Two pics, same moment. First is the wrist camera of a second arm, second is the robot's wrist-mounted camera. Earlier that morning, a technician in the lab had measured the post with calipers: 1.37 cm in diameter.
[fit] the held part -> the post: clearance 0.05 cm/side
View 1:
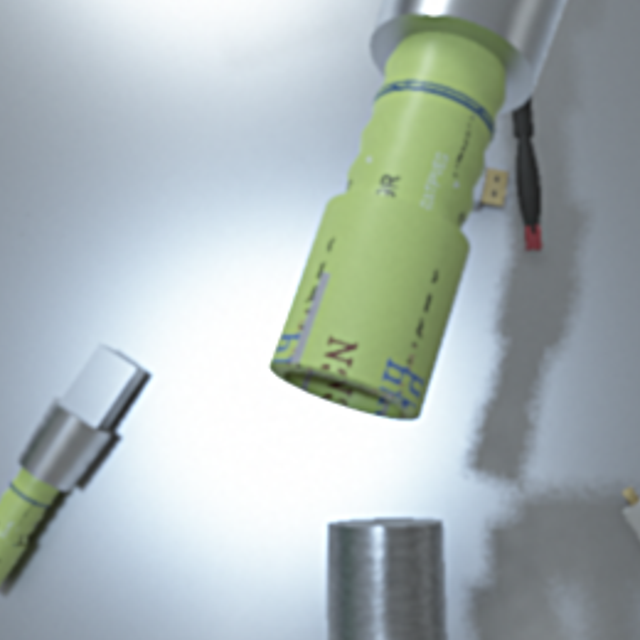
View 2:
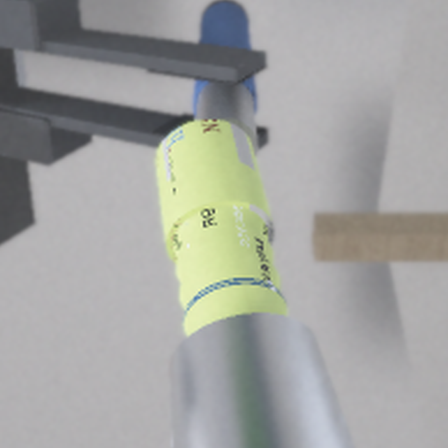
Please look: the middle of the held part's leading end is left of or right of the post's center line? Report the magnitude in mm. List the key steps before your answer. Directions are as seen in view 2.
Leading end at x=204, y=156, post at x=225, y=148
Gap along the axis ≈ 14.5 mm
Pushed straight on, it lands at x=206, y=128
Its miss has a component of 20.0 px left
Scale that way ≈ 4.79 px/mm
Offset = 20.0 / 4.79 = 4.2 mm
=> 4.2 mm left

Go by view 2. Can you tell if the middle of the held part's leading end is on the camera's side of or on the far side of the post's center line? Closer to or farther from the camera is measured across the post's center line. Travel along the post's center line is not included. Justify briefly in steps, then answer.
View 2: leading end at x=204, y=156, post at x=225, y=148
View 1: leading end at x=342, y=394, post at x=384, y=521
Let g be the gap along the axis, d the offset away from view 2's camera, and s the offset to the right in view 2
s ≈ -4.2 mm
In view 2 it looks 1.5 mm out along the axis: 0.39 g + 0.92 d + 0.03 s = 1.5
In view 1 it looks 14.1 mm out along the axis: 1.0 g + 0.08 s = 14.1
Solving: g = 14.4 mm, d = -4.4 mm
=> Camera's side

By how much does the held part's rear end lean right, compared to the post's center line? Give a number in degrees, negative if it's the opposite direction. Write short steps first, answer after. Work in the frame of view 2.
Leading end at x=204, y=156
50 mm back along its center line: x=249, y=385
If it were straight, that would be at x=196, y=304
The difference has a component of 54.9 px right
At about 7.16 px/mm, that's 54.9 / 7.16 = 7.7 mm
Its rear end leans asin(7.7 / 50) = 9° that way, so its leading end points left
=> 9

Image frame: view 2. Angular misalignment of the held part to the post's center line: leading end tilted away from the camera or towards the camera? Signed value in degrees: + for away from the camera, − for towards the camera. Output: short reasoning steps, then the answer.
If it were straight, the held part would be seen about 24° from end-on
It's seen about 43° from end-on
Its rear end leans 43 - 24 = 19° away from the camera, so its leading end points towards the camera
=> -19
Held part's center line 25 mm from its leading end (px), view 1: x=405, y=205
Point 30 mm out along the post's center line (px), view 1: x=379, y=269
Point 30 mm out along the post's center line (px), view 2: x=226, y=214
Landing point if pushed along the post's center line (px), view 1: x=344, y=525

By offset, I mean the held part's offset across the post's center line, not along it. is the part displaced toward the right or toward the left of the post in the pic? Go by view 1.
toward the left

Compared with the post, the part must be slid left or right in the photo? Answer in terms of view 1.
Right
